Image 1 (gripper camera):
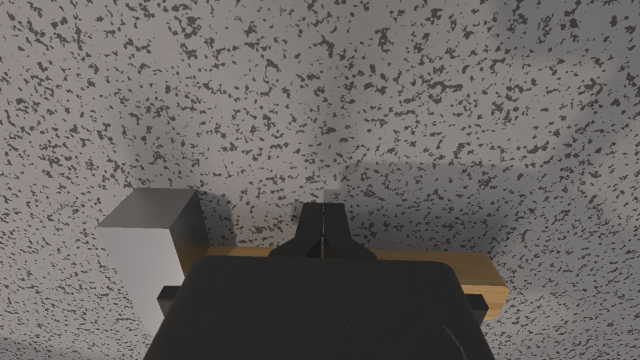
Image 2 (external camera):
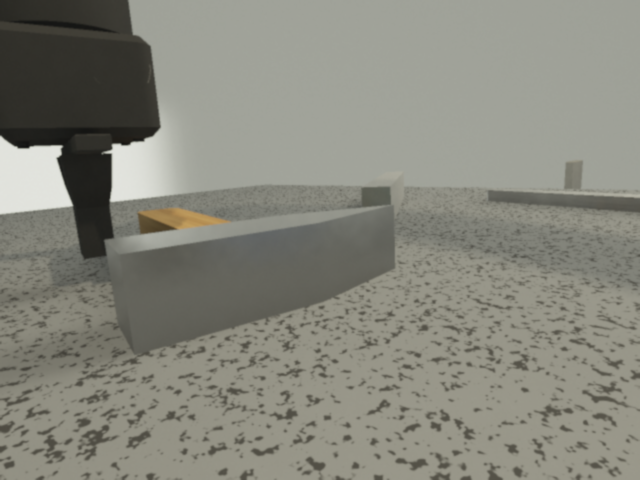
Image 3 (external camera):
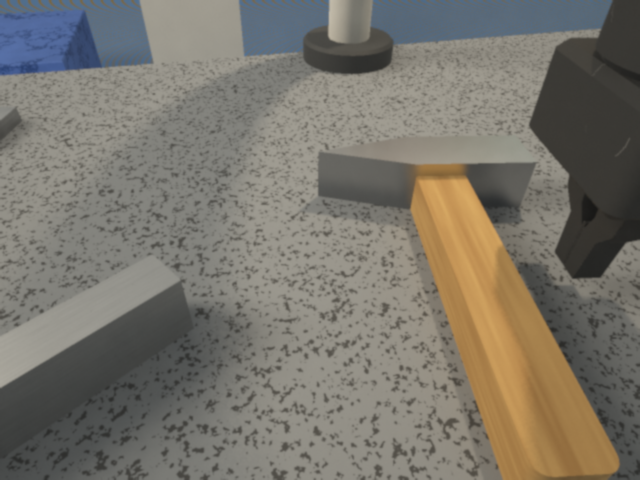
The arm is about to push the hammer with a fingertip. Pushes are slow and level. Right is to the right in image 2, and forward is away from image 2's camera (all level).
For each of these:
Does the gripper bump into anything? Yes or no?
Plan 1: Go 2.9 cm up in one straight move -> No
